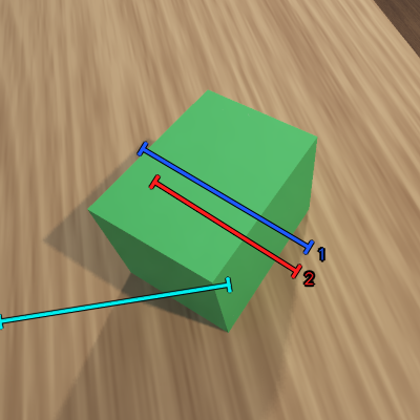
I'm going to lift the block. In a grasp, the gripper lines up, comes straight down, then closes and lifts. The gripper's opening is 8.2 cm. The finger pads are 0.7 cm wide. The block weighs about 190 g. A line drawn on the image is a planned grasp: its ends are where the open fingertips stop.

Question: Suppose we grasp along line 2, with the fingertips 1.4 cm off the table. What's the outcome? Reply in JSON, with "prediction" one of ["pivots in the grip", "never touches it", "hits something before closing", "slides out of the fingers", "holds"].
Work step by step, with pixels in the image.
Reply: Open fingertips: (154, 181) and (296, 271)
Way in: clear.
The fingers overlap it by 4.0 cm from their tips.
Width at the pads: 5.4 cm
Once gripped, the pads press on it head-on.
Weight: about 190 g
Center of mass: (217, 209), 0.1 cm horizontally from the middle of where it's gripped
The pads can hold that.
Answer: {"prediction": "holds"}
